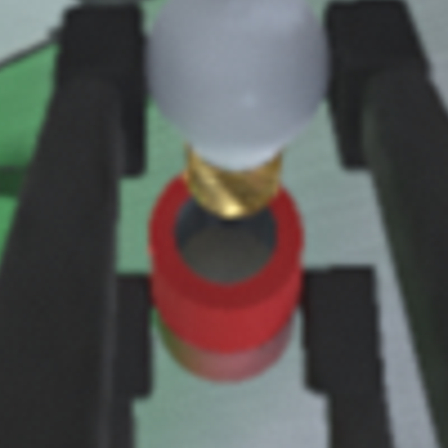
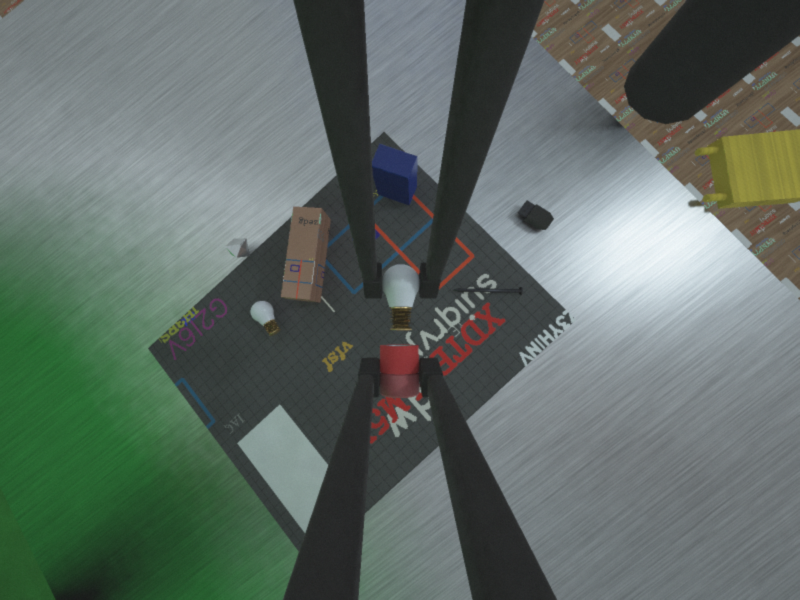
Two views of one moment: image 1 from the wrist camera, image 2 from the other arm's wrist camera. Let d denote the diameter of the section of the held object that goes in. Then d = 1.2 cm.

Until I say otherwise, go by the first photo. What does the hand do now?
Move the held object 0.9 mm left and 4.0 mm to the near side. Then slide it straight in.

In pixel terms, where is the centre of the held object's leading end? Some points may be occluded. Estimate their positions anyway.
(233, 172)

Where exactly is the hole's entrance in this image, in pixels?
(225, 231)

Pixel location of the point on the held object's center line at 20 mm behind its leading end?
(236, 85)

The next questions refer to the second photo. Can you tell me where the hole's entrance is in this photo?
(399, 345)

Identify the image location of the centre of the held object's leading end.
(400, 330)

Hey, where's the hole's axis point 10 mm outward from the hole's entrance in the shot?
(399, 325)

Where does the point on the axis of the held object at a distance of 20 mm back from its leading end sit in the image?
(400, 292)

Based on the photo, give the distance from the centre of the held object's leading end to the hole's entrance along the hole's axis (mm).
7.7

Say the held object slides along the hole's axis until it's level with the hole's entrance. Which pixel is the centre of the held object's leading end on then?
(401, 344)

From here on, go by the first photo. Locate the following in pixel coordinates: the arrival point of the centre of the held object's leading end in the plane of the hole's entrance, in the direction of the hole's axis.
(233, 202)
